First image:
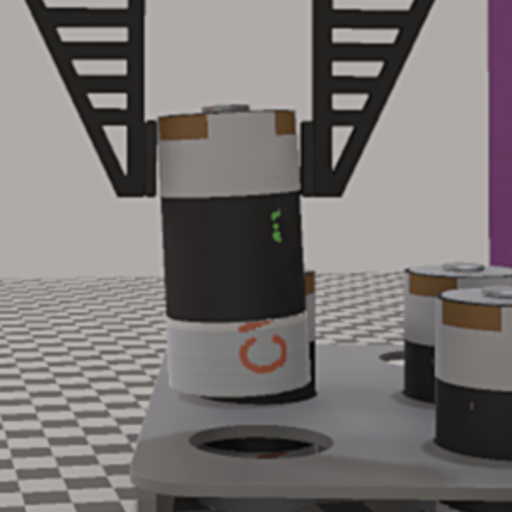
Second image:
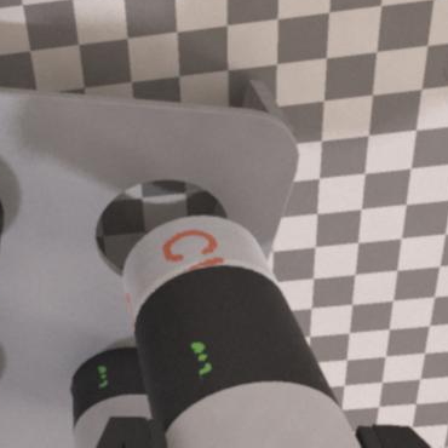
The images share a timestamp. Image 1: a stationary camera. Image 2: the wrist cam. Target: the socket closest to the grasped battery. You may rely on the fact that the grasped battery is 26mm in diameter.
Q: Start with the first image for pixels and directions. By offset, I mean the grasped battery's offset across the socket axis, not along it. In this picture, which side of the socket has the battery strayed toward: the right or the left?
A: It has strayed toward the left.
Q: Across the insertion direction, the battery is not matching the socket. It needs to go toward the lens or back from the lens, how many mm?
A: Back from the lens, 1 mm.
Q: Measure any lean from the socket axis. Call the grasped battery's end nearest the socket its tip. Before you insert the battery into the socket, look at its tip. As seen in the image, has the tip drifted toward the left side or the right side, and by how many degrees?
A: The right side, 3 degrees
